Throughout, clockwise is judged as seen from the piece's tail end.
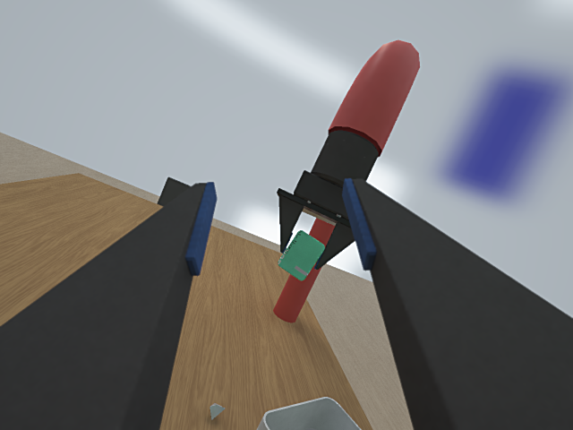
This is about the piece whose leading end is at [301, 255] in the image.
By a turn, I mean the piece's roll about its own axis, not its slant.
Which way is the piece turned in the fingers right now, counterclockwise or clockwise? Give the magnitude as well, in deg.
Counterclockwise, 8 degrees

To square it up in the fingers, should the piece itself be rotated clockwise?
Yes
